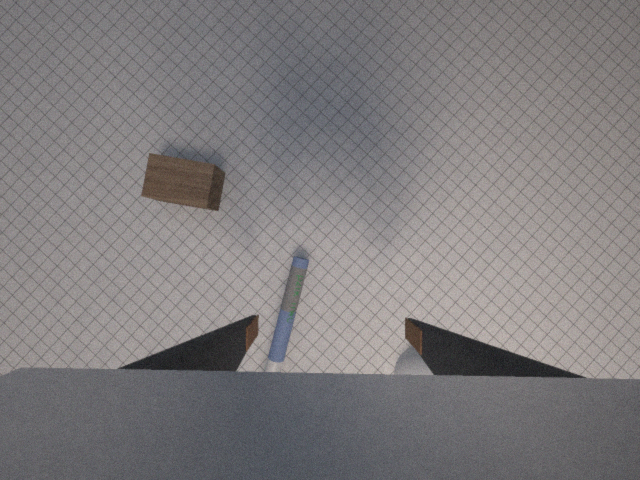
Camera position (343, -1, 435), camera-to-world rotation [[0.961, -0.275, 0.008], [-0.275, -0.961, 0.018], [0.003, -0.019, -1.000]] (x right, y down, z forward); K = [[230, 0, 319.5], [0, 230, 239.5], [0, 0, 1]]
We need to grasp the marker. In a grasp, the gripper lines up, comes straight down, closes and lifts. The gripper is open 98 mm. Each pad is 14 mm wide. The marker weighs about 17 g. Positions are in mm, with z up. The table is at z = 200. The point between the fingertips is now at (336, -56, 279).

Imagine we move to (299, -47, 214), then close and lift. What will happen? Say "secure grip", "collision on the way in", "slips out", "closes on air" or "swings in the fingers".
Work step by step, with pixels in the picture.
Open fingertips: (236, 302) and (338, 304)
Their height above the table: 14 mm
Way in: clear.
The fingers overlap it by 2 mm from their tips.
They meet a corner or a slope.
That's too steep for friction to hold.
Answer: slips out

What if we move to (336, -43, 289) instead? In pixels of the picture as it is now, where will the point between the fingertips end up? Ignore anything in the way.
(326, 311)

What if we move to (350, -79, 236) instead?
(351, 330)

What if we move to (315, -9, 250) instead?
(287, 263)

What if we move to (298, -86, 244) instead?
(295, 359)

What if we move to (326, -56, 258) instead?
(317, 319)

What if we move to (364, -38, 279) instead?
(363, 288)

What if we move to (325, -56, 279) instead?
(316, 330)

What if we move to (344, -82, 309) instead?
(361, 387)
